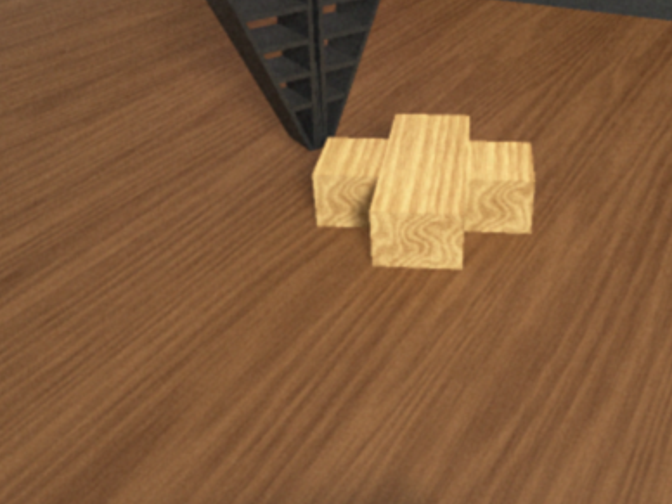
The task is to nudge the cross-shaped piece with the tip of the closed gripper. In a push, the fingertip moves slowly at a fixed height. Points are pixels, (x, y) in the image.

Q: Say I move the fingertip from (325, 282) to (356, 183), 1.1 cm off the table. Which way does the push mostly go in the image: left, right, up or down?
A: up

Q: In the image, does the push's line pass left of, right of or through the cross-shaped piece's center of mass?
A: Left of it

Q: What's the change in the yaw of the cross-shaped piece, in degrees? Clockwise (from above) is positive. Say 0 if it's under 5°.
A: 21
